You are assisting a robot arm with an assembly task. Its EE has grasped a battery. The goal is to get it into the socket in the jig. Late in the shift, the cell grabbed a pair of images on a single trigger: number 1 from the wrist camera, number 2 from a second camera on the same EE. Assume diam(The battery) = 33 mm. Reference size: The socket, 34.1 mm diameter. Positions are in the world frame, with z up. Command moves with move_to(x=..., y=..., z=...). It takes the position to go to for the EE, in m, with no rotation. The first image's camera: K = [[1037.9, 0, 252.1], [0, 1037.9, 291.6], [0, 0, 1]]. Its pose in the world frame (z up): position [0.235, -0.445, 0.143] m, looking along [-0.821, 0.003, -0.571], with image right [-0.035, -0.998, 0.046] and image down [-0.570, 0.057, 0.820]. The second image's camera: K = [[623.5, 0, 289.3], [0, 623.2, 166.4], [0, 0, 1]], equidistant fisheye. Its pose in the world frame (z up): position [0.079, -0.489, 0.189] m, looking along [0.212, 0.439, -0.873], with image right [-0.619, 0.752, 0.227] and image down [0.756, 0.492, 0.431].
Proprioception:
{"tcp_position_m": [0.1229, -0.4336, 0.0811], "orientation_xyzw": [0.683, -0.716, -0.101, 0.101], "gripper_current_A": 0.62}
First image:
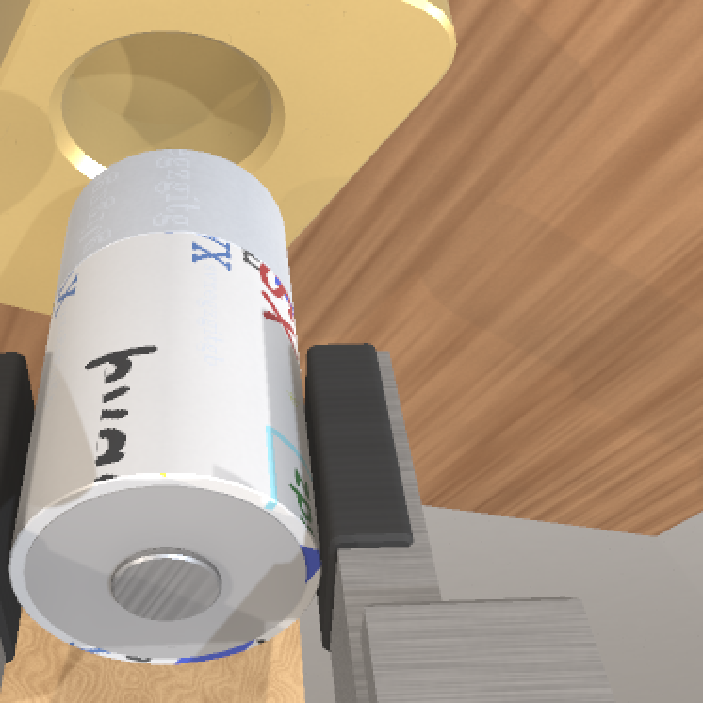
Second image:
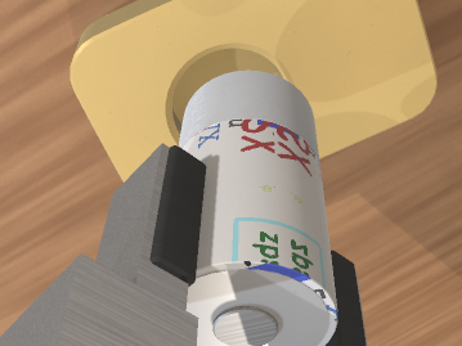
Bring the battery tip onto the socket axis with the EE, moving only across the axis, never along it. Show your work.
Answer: Now at [0.1229, -0.4336, 0.0811]
Move by [0.0030, 0.0011, 0.0000]
x: 0.1229 + 0.0030 = 0.1259
y: -0.4336 + 0.0011 = -0.4325
z: 0.0811 + 0.0000 = 0.0811
Final answer: move_to(x=0.1259, y=-0.4325, z=0.0811)
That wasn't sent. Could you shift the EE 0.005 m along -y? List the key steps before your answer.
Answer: Now at [0.1229, -0.4336, 0.0811]
Move by [0.0000, -0.0050, 0.0000]
x: 0.1229 + 0.0000 = 0.1229
y: -0.4336 - 0.0050 = -0.4386
z: 0.0811 + 0.0000 = 0.0811
Final answer: move_to(x=0.1229, y=-0.4386, z=0.0811)
